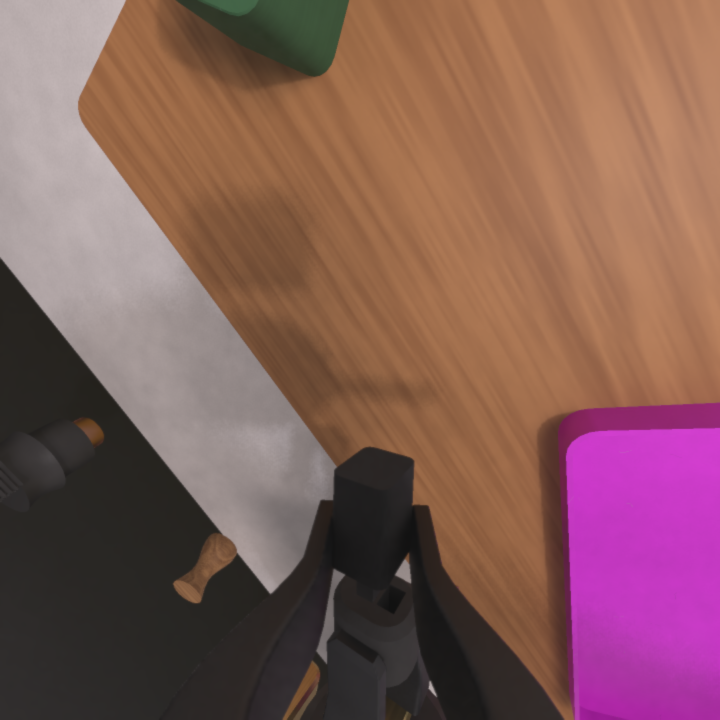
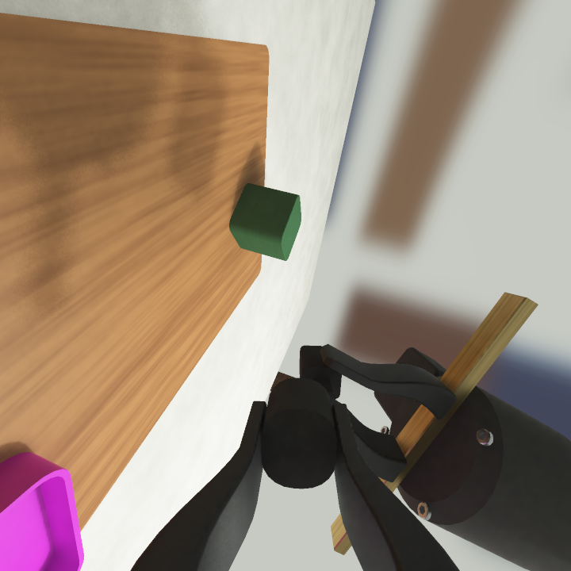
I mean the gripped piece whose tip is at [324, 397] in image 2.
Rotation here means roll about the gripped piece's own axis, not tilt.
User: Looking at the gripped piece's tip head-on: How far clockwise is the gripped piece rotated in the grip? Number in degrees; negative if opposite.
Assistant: -28
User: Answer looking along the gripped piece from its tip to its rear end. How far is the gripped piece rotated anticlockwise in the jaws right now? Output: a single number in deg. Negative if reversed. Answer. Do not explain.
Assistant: 28
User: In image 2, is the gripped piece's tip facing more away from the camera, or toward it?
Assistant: toward
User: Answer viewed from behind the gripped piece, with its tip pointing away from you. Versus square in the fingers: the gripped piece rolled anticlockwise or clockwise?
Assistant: clockwise
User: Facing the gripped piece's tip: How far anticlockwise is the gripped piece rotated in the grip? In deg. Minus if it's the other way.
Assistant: 28
